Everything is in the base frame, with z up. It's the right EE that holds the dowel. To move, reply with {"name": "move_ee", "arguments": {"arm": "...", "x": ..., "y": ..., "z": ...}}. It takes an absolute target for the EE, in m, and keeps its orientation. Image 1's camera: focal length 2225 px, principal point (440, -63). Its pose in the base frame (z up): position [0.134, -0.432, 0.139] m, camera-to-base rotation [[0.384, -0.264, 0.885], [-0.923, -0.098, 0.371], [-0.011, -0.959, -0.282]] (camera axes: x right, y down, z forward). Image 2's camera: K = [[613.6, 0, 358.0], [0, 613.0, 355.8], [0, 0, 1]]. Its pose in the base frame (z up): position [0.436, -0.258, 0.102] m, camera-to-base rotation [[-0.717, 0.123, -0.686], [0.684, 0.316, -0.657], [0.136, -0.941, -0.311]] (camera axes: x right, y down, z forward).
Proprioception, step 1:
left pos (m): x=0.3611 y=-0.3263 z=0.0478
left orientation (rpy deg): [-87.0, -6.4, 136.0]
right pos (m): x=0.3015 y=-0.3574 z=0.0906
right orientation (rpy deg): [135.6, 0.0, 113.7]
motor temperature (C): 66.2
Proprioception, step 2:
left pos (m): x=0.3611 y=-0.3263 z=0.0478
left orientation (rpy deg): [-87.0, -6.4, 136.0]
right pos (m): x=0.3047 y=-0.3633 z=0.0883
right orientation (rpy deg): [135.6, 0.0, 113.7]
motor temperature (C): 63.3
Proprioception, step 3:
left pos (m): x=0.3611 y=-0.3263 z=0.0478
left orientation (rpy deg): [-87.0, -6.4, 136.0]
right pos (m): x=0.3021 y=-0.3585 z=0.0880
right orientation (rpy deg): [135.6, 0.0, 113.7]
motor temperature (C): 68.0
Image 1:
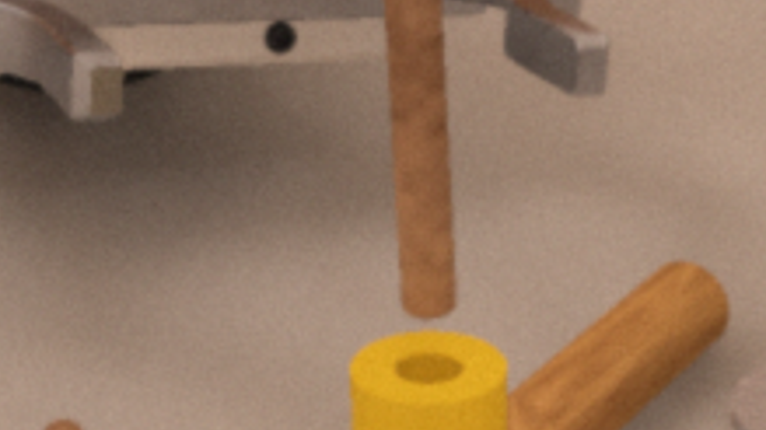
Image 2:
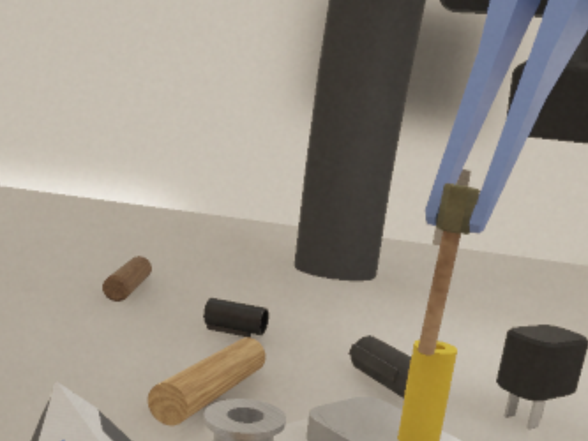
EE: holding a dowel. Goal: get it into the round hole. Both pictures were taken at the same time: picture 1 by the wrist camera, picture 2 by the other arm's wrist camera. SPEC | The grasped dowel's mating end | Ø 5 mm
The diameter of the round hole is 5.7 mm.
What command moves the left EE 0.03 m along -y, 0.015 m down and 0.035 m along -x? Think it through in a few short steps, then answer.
Now at x=0.3611 y=-0.3263 z=0.0478
Move by x=-0.0350 y=-0.0300 z=-0.0150
x: 0.3611 - 0.0350 = 0.3261
y: -0.3263 - 0.0300 = -0.3563
z: 0.0478 - 0.0150 = 0.0328
Final answer: {"name": "move_ee", "arguments": {"arm": "left", "x": 0.3261, "y": -0.3563, "z": 0.0328}}

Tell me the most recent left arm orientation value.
[-87.0, -6.4, 136.0]
